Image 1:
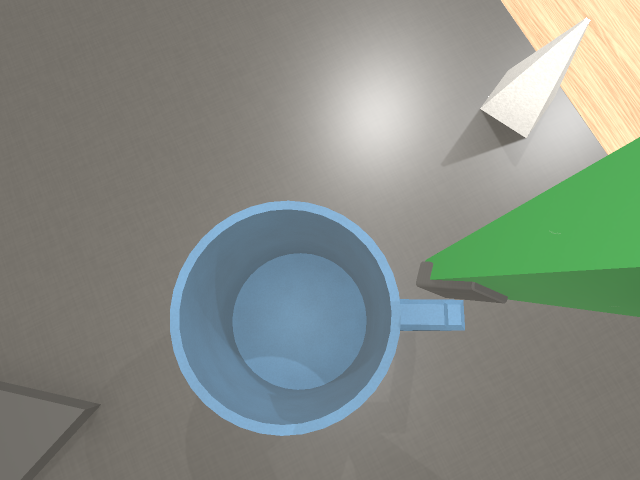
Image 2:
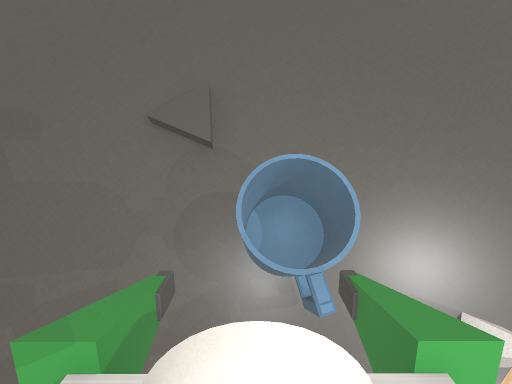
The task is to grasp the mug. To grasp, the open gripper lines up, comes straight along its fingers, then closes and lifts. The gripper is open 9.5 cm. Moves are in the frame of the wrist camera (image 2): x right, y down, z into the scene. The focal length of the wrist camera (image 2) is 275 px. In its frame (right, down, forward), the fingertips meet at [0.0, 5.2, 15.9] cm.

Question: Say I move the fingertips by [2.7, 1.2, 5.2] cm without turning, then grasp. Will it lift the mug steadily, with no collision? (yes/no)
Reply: yes

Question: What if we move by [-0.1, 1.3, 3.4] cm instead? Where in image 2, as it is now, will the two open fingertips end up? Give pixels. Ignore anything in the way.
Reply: [187, 285] and [322, 284]

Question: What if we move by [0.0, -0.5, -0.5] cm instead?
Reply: [171, 275] and [340, 274]
